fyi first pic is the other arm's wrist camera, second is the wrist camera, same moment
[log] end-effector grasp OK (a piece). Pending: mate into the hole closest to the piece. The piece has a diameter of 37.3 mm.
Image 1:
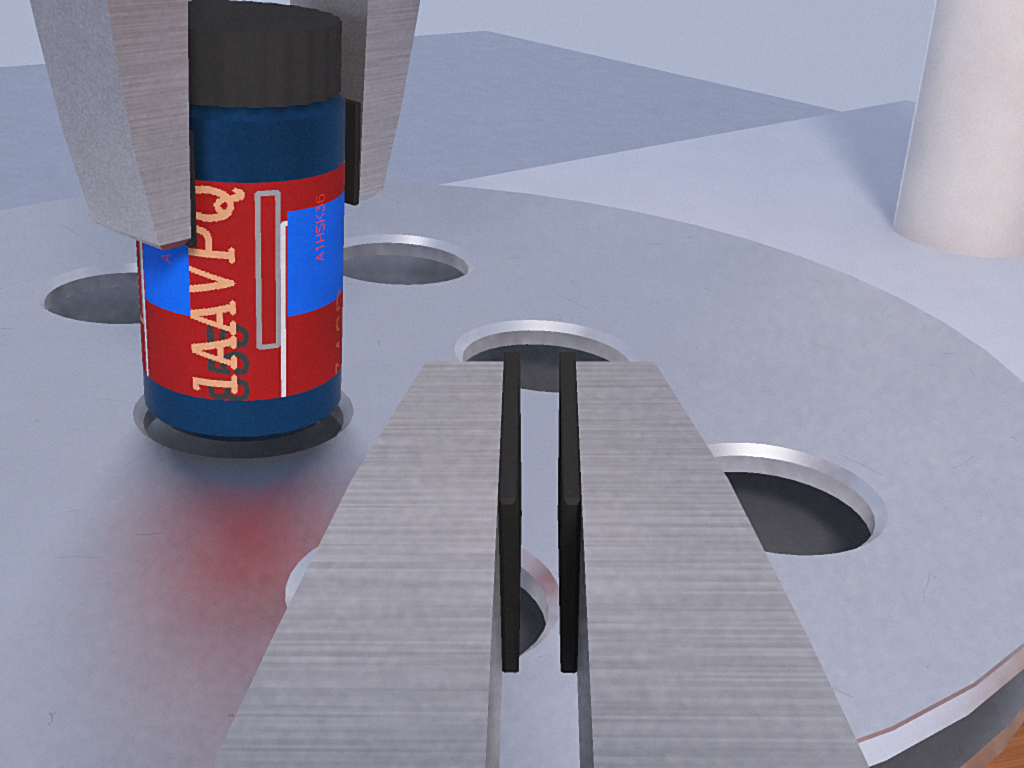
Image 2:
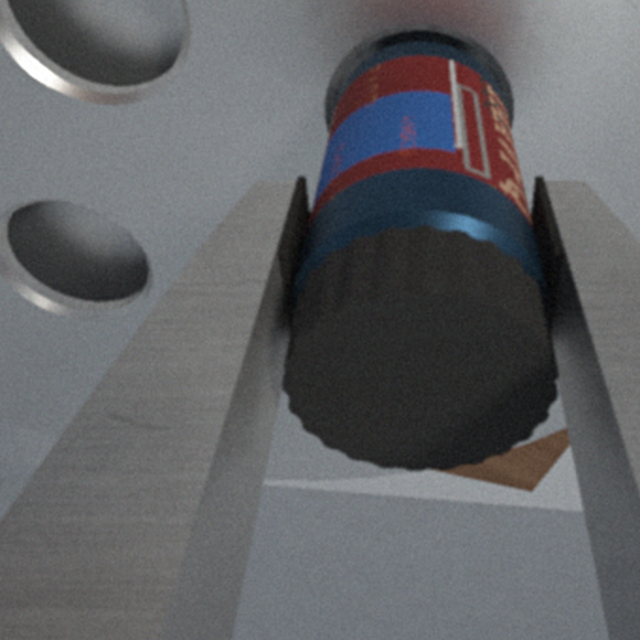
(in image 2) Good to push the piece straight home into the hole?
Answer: Yes. It's lined up and straight, so guide it straight in.
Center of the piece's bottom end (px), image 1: (244, 403)
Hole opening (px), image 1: (245, 409)
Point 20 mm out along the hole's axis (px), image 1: (243, 313)
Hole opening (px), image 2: (418, 116)
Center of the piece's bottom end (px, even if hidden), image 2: (420, 118)
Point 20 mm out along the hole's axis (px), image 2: (418, 164)
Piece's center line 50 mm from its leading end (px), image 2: (420, 270)
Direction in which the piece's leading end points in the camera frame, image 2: [0.02, -0.57, 0.82]
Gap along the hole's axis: 1.4 mm
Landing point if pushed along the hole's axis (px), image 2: (420, 115)
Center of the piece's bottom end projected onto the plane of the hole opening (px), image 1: (244, 409)
